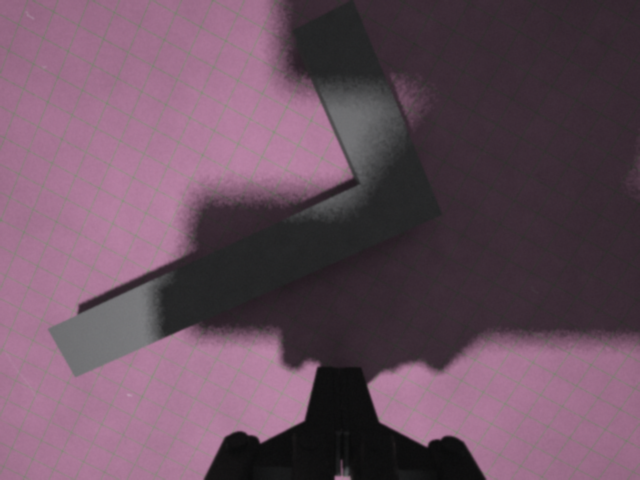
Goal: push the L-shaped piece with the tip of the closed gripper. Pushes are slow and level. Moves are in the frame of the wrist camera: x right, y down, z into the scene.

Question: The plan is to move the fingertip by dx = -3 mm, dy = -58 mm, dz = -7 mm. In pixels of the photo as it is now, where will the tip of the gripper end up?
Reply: (329, 195)

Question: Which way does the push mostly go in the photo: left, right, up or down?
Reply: up

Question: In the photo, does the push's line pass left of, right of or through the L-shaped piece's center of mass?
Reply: Right of it

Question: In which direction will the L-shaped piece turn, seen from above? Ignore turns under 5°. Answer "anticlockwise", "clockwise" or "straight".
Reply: anticlockwise

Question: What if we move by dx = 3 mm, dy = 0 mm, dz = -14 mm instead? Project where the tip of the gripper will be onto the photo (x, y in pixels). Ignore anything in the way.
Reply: (354, 406)
